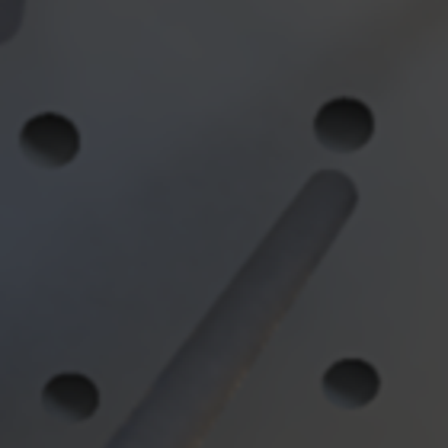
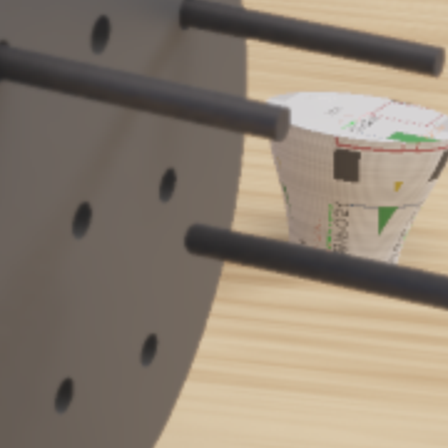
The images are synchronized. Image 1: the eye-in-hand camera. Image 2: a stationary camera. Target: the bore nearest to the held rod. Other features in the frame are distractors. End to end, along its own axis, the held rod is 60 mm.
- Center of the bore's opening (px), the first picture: [344, 125]
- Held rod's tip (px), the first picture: [331, 195]
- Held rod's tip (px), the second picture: [195, 238]
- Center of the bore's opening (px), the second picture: [81, 220]
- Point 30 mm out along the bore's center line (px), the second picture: [281, 270]
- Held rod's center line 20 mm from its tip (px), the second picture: [310, 263]
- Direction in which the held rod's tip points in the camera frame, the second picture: [-0.69, -0.19, 0.70]
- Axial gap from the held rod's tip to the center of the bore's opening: 18.5 mm
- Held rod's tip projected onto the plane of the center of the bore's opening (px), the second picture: [73, 208]
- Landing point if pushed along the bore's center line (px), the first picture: [311, 102]

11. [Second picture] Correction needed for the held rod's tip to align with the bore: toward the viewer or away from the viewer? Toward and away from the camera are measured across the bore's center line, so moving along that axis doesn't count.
Away

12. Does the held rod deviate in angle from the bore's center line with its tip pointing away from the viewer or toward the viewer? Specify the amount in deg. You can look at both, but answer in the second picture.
19° away

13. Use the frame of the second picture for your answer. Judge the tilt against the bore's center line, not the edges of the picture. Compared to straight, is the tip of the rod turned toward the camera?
No

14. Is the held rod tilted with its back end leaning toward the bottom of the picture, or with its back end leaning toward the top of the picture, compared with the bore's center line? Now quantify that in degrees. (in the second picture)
1° up
